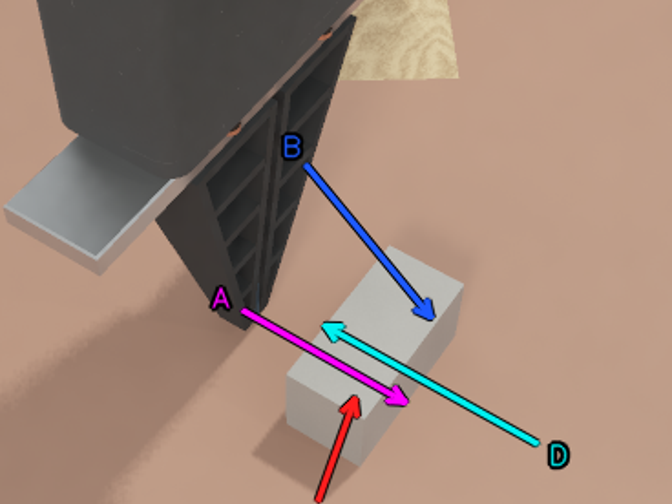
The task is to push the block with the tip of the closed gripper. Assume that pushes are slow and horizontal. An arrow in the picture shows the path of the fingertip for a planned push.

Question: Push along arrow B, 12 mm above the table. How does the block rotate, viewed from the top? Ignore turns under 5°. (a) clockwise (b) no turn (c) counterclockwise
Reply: a
